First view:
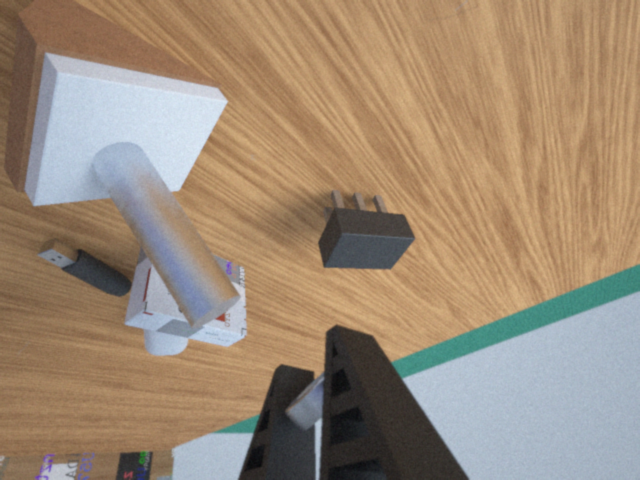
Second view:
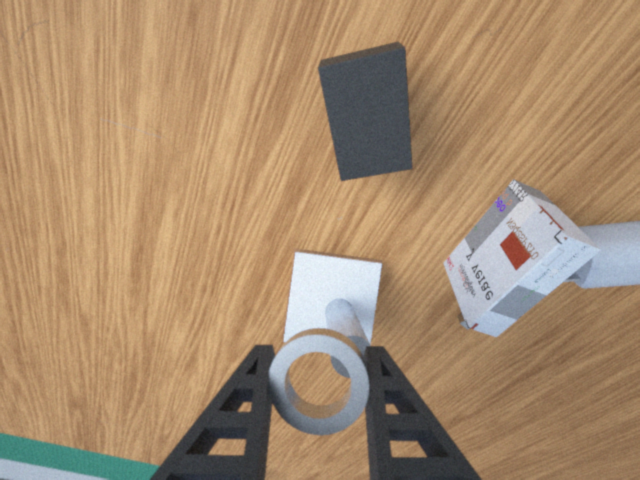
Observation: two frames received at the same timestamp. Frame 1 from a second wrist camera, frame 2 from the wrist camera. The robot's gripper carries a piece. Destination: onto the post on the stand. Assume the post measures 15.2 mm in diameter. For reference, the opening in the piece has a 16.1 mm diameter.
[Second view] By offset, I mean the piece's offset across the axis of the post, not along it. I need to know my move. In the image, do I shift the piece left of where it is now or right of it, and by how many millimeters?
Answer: Right of it, 10.2 mm

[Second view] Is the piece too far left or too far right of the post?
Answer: left

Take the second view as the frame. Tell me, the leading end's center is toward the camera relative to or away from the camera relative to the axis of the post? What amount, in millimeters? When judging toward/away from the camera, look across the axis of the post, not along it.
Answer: Toward, 10.0 mm

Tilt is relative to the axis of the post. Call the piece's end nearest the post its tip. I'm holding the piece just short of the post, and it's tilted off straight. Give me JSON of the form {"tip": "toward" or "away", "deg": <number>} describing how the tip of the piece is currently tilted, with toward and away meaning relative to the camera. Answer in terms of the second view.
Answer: {"tip": "away", "deg": 2}

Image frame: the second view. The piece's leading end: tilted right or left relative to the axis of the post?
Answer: Right

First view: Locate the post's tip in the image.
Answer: x=217, y=311

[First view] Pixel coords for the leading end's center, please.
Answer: x=321, y=376

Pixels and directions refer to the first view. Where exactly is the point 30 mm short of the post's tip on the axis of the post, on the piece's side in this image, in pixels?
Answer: x=278, y=405

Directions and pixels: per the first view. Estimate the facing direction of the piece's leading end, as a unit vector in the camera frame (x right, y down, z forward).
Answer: [-0.66, -0.71, 0.25]

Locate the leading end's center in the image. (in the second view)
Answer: x=320, y=374

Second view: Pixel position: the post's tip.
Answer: x=352, y=356

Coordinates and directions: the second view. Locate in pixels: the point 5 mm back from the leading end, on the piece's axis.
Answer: x=318, y=383

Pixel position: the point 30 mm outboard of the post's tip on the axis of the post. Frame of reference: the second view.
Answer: x=365, y=404

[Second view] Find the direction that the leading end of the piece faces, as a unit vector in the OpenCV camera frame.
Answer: [0.09, -0.02, 1.00]

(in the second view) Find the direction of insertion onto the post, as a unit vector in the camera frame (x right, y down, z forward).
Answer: [-0.03, -0.03, 1.00]

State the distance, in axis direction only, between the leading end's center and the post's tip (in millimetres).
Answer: 30.3 mm

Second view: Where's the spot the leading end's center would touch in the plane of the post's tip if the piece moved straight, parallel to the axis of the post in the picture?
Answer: x=318, y=334

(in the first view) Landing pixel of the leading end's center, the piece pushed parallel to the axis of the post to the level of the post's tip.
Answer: x=255, y=281
